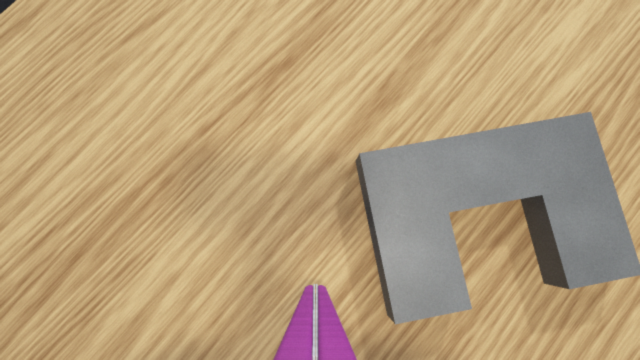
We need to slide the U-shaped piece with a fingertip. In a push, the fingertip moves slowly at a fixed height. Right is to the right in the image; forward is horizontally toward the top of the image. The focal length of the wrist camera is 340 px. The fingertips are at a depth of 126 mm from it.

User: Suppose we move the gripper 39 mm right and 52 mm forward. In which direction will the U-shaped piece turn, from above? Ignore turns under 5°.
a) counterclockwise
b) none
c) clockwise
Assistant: c

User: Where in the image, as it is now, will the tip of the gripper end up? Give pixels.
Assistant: (415, 153)

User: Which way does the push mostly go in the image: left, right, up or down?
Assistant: up

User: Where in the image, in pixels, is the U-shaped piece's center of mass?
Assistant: (486, 203)
